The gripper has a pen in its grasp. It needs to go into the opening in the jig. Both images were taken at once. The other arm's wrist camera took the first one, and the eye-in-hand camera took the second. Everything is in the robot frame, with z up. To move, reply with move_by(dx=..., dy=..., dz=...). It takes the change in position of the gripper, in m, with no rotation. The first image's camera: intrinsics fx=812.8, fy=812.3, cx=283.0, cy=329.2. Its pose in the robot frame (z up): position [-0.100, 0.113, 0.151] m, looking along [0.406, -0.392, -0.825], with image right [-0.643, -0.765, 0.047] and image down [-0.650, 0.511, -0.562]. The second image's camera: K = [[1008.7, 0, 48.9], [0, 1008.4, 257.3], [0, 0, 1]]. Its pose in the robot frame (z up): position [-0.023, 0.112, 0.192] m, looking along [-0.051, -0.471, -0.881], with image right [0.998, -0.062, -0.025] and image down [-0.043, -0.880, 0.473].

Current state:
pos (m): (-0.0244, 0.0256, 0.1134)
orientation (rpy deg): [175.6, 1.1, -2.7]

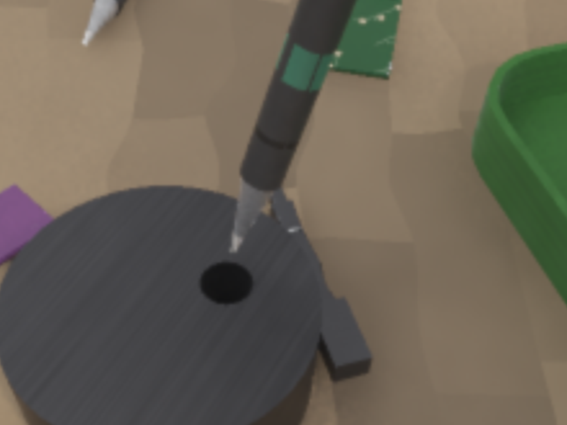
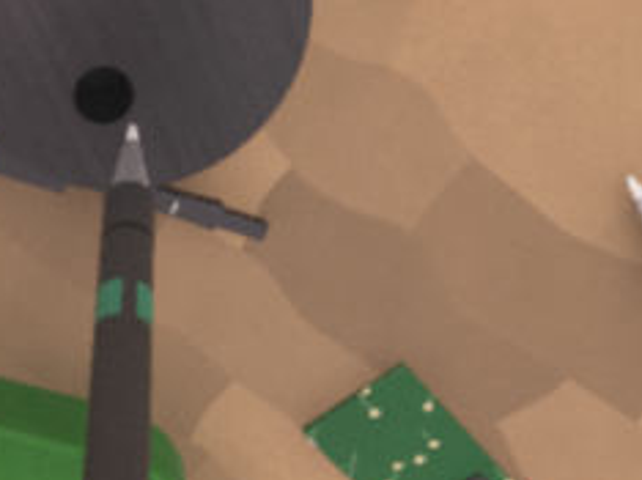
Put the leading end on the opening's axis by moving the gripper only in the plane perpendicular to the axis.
move_by(dx=-0.0049, dy=0.0055, dz=0.0000)
